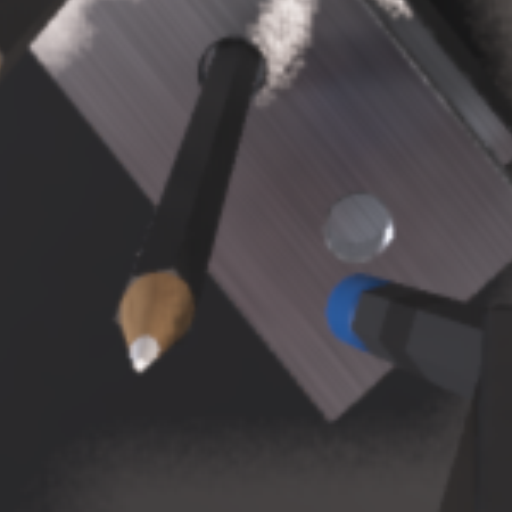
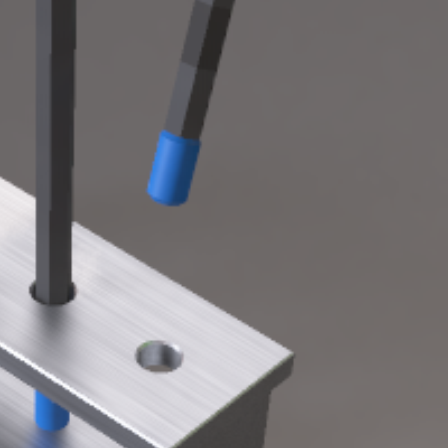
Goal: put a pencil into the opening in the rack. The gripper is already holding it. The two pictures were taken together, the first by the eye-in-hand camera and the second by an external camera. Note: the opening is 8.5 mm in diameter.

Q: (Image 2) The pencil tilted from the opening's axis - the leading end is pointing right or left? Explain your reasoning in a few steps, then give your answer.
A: Leading end at (165, 200)
30 mm back along its center line: (206, 33)
If it were straight, that would be at (175, 51)
The difference has a component of 29.9 px right
At about 5.96 px/mm, that's 29.9 / 5.96 = 5.0 mm
Its back end leans asin(5.0 / 30) = 10° that way, so its leading end points left
Answer: left

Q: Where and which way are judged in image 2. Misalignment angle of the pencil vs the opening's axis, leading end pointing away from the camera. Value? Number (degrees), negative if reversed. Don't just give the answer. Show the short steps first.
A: If it were straight, the pencil would be seen about 53° from end-on
It's seen about 73° from end-on
Its back end leans 73 - 53 = 20° away from the camera, so its leading end points towards the camera
Answer: -20

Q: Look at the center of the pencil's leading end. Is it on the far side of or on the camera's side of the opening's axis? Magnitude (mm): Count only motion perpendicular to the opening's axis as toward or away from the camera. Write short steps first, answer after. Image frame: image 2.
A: Image 2: leading end at (165, 200), opening at (159, 356)
Image 1: leading end at (355, 307), opening at (357, 227)
Let g be the gap along the axis, d the offset away from image 2's camera, and s the offset to the right in image 2
s ≈ -0.8 mm
In image 2 it looks 27.6 mm out along the axis: 0.75 g + 0.66 d = 27.6
In image 1 it looks 8.5 mm out along the axis: 0.33 g - 0.92 d + 0.21 s = 8.5
Solving: g = 34.3 mm, d = 2.9 mm
Answer: 2.9 mm to the far side
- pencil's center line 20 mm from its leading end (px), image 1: (400, 324)
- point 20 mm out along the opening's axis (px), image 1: (357, 285)
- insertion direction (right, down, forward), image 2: [-0.08, 0.64, 0.76]
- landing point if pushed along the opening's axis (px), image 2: (156, 346)
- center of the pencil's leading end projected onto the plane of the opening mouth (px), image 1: (357, 204)

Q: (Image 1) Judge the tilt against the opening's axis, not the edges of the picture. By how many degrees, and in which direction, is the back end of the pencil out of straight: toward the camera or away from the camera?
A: 16°, toward the camera

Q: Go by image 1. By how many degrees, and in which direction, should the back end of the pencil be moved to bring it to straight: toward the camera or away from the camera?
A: 16°, away from the camera
